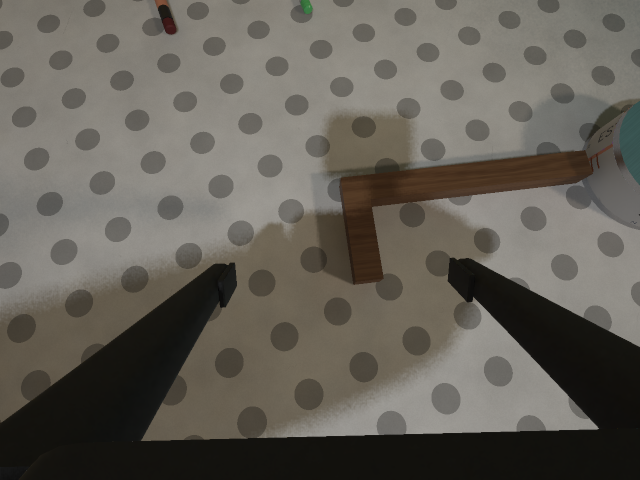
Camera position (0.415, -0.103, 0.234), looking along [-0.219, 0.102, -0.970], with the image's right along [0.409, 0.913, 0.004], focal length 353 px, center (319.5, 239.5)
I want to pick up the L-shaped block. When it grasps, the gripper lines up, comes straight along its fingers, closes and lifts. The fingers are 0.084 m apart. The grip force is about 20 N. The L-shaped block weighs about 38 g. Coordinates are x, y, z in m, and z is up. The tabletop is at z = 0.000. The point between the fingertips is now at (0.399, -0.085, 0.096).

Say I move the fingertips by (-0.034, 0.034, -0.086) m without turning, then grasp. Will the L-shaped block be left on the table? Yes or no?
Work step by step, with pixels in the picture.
Open fingertips: (295, 226) and (422, 223)
Their height above the table: 0.009 m
Way in: clear.
The fingers overlap it by 0.011 m from their tips.
Width at the pads: 0.018 m
Once gripped, the pads press on it head-on.
Weight: about 38 g
Center of mass: (439, 194)
The pads can hold that.
Answer: No
